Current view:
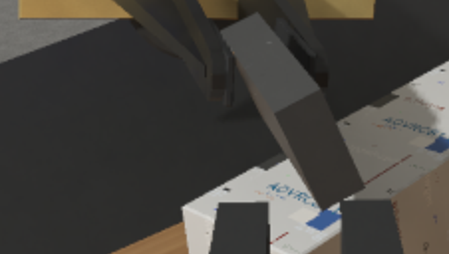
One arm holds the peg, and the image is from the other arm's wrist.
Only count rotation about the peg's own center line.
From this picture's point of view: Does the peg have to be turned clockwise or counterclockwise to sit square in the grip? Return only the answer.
Clockwise
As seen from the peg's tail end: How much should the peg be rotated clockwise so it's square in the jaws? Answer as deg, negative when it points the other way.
-28
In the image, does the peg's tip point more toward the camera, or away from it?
Toward
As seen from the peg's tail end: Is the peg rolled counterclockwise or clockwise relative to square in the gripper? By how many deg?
Clockwise, 28°
